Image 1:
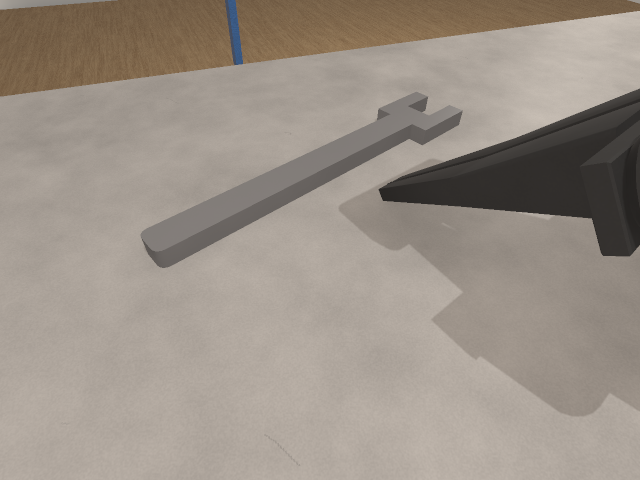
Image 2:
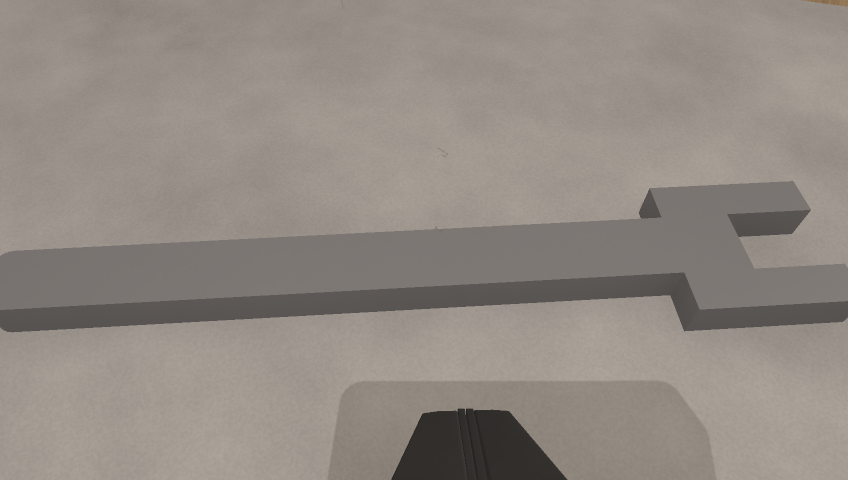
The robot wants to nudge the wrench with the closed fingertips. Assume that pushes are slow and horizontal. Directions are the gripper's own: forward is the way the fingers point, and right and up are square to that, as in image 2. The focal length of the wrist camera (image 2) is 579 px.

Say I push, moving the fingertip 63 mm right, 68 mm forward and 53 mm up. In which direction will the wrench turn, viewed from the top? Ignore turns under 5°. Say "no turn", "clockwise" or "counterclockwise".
counterclockwise
